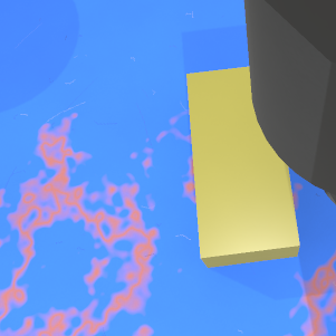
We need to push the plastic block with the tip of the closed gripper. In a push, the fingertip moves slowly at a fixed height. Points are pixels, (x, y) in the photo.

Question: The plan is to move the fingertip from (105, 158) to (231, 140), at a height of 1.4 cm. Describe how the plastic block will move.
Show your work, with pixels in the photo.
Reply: In the photo, it goes mostly right.
The center of mass is at (240, 163).
The push's line passes above the center of mass.
Pushing right, above the center of mass, turns it clockwise.
Answer: It slides, and turns clockwise by about 25° (seen from above).
